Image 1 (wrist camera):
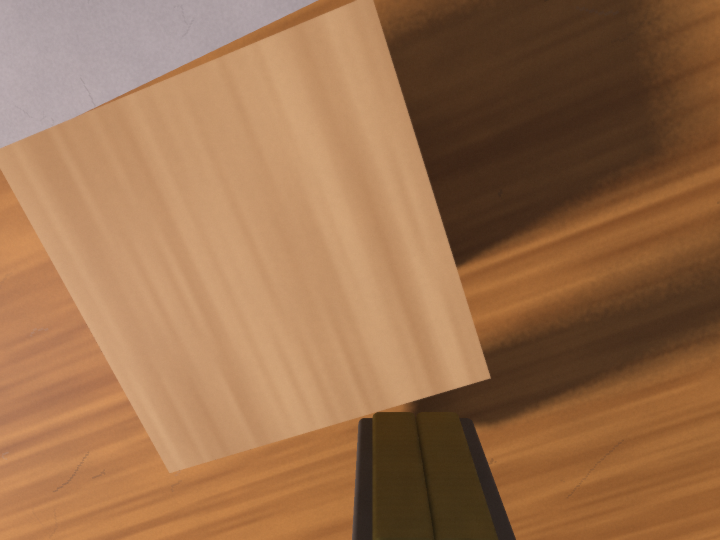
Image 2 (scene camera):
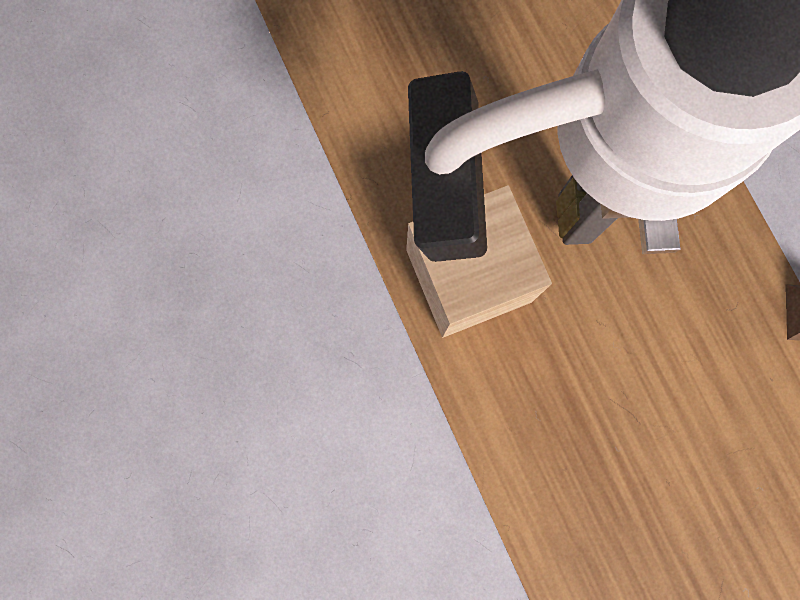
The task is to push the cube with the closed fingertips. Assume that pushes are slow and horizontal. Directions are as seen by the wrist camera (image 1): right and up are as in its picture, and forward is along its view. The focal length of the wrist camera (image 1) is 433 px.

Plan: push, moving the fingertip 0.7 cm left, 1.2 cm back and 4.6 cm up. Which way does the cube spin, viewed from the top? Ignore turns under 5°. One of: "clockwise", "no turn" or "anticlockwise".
anticlockwise

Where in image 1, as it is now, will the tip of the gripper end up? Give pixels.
[390, 262]

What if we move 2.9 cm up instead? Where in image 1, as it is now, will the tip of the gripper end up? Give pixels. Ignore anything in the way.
[414, 331]

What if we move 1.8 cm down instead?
[414, 512]
